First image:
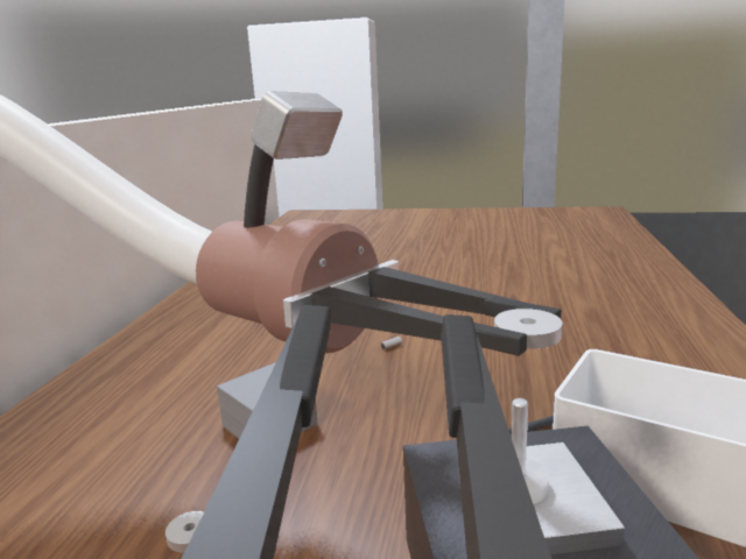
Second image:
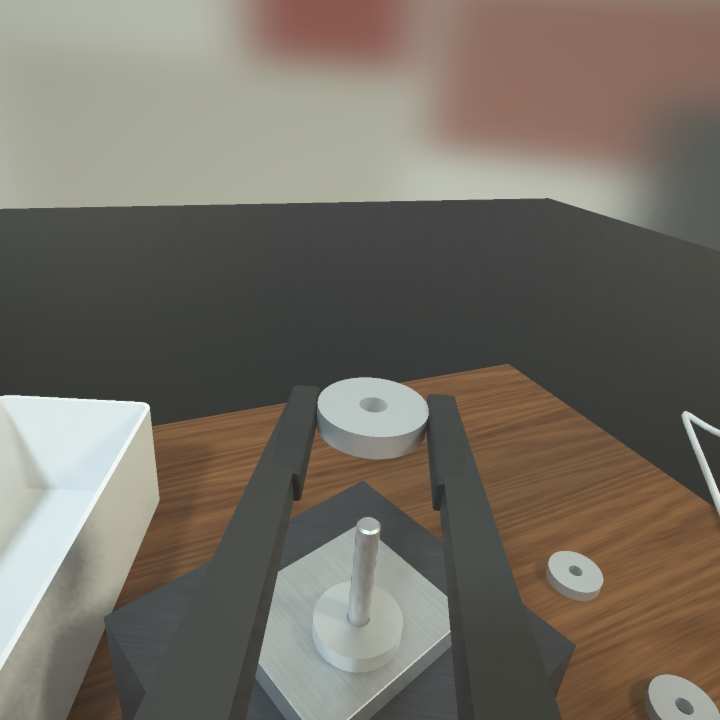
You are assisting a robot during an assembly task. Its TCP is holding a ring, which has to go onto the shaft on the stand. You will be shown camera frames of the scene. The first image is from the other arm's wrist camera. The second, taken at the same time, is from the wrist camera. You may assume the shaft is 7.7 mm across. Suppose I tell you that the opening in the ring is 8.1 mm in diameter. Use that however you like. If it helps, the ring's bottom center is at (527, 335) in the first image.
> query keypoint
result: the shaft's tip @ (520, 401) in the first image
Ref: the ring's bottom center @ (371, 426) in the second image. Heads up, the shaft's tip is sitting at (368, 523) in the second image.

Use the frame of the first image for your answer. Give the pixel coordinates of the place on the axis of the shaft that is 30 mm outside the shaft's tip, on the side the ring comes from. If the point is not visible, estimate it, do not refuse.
(522, 347)

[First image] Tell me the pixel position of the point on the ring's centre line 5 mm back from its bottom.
(527, 325)

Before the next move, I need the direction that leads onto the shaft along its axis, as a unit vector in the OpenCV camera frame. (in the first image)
[0.05, 0.95, 0.32]

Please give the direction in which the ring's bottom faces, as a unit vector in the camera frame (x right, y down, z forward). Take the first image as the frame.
[0.05, 0.95, 0.32]

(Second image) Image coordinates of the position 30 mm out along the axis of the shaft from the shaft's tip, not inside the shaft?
(377, 446)

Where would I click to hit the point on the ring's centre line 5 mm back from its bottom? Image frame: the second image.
(372, 411)

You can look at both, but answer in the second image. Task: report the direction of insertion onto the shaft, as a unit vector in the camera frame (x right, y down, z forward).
[-0.08, 0.89, 0.46]

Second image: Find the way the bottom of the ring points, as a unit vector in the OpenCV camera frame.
[-0.08, 0.89, 0.46]

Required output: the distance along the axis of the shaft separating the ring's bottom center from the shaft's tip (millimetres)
35.9 mm

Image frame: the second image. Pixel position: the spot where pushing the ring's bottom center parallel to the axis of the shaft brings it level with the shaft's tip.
(361, 520)

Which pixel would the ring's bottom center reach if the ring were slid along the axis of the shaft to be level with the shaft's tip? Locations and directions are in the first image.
(524, 400)

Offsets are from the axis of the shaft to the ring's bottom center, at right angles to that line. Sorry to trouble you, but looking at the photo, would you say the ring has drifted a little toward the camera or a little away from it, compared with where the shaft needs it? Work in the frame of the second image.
away

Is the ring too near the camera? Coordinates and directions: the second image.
No

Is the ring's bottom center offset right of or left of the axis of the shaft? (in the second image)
left

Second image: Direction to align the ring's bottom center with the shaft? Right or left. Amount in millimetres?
right, 2.6 mm
